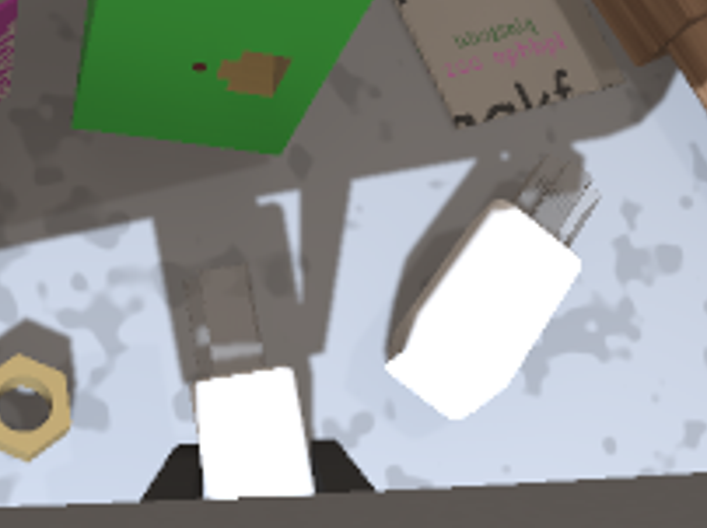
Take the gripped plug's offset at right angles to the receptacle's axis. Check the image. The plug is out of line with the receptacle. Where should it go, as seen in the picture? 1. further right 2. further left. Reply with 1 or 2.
1
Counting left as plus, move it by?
-3 mm
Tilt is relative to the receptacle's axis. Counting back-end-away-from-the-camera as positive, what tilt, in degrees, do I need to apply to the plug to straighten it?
-4 degrees
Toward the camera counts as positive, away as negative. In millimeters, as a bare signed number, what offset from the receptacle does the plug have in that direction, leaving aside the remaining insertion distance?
-5
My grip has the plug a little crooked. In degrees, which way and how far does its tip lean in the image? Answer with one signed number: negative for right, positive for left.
12°
